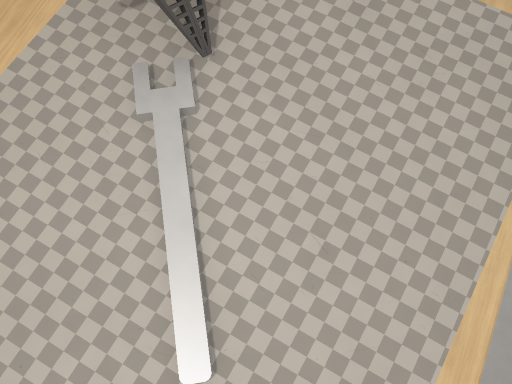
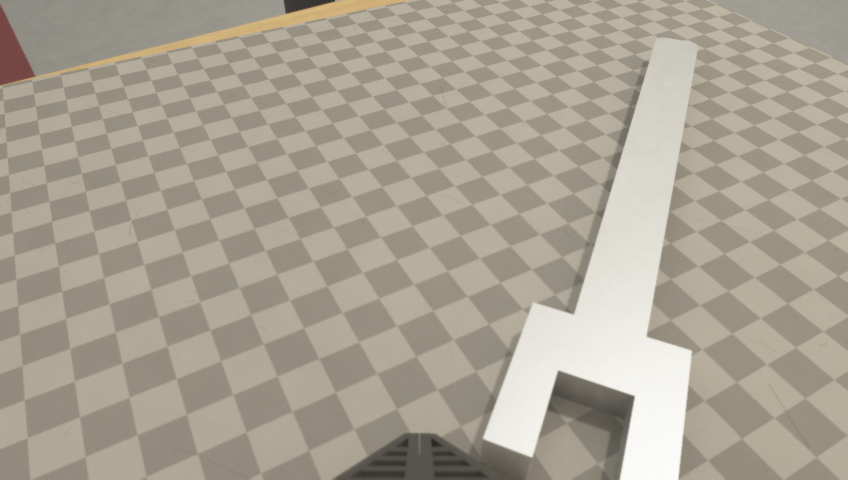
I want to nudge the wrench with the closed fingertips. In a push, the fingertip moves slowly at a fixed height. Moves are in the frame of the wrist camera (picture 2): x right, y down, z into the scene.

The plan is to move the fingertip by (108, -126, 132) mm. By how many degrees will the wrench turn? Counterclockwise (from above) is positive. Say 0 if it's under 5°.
0
